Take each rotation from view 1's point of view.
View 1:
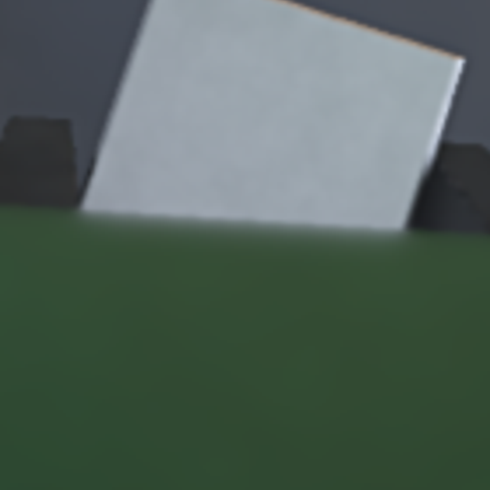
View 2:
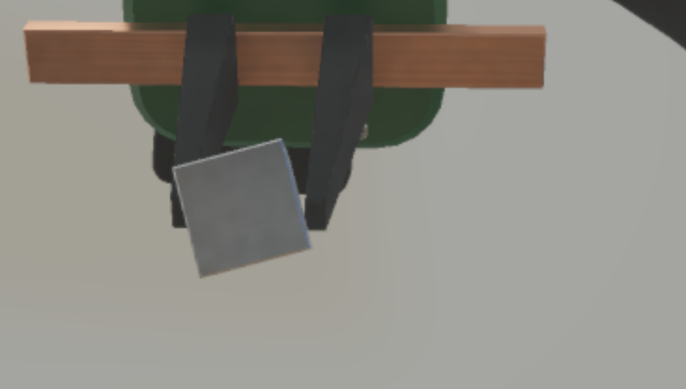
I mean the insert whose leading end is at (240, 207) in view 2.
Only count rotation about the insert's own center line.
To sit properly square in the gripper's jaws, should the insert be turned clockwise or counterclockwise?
Counterclockwise
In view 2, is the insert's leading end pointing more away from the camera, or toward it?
Toward
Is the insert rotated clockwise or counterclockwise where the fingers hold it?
Clockwise
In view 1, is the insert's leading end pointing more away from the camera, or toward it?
Away
